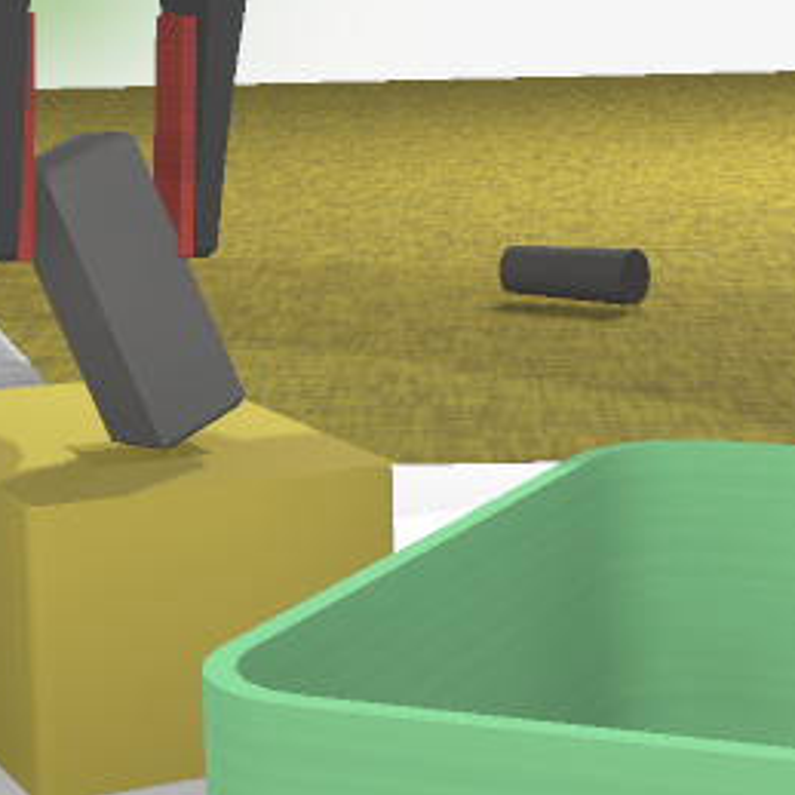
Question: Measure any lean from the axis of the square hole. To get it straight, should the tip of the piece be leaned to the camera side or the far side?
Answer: Lean it 7.4° to the camera side.
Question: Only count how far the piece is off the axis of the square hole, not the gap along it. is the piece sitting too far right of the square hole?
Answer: yes
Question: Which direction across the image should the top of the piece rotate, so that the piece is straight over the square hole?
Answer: Right
